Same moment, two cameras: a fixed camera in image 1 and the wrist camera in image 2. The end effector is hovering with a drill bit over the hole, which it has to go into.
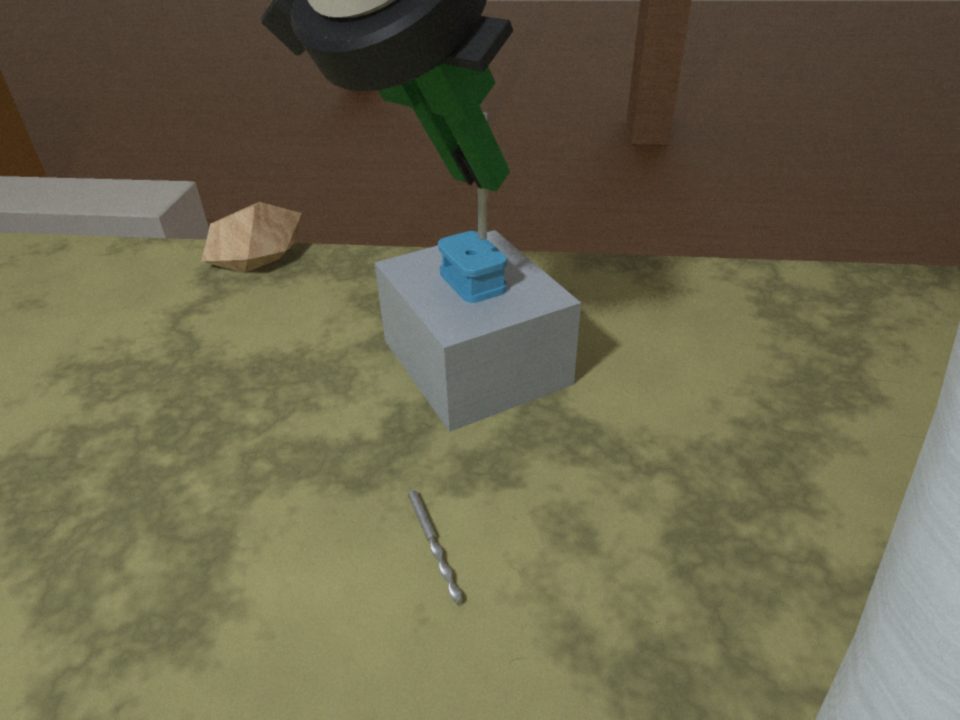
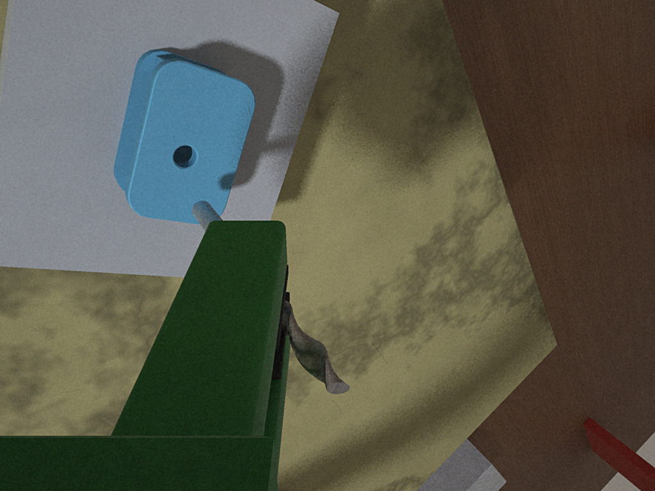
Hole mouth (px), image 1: [471, 252]
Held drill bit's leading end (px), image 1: [482, 237]
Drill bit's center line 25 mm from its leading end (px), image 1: [482, 197]
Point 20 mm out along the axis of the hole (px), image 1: [470, 221]
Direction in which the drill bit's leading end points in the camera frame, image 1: [0.00, 0.77, 0.64]
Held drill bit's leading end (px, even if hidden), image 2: [200, 208]
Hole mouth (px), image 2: [185, 157]
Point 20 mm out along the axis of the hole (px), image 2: [208, 181]
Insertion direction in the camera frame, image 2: [-0.51, -0.44, 0.74]
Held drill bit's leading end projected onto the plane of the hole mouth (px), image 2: [186, 191]
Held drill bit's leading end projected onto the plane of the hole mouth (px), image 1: [482, 258]
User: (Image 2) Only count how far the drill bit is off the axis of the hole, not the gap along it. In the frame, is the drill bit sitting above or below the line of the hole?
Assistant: Below
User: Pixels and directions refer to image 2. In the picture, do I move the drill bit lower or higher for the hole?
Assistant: Move it higher in the picture.
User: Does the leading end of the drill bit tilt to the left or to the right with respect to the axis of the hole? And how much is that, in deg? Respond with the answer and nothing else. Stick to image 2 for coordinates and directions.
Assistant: 0 degrees
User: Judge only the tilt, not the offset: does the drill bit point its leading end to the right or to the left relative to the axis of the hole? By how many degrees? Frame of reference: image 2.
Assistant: 0 degrees
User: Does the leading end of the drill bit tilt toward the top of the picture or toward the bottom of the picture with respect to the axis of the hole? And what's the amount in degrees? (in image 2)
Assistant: Up, 1 degree
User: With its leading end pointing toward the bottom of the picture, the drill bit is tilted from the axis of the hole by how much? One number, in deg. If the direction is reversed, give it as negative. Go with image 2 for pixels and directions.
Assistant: -1
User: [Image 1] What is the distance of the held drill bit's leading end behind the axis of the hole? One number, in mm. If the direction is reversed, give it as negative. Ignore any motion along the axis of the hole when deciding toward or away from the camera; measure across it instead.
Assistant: -7.5
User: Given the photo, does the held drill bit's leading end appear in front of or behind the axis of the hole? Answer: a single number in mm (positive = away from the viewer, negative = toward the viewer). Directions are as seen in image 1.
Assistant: -7.5
